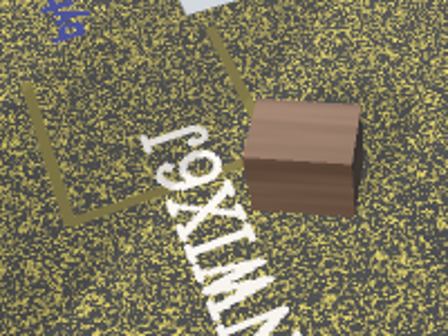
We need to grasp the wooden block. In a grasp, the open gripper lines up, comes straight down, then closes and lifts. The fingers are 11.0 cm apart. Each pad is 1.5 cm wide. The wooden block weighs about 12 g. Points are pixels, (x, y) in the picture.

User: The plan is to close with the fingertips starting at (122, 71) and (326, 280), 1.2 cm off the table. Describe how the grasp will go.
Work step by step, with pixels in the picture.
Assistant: Way in: clear.
The fingers overlap it by 1.3 cm from their tips.
They only catch its edge, so the first finger pushes it aside.
Answer: A finger catches its edge, and pushes it aside.
